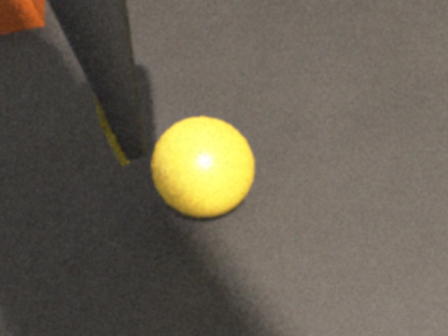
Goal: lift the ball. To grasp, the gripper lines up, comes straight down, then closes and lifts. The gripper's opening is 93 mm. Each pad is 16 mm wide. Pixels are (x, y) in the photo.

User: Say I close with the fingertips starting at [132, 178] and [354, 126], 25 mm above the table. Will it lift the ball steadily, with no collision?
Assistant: Yes.
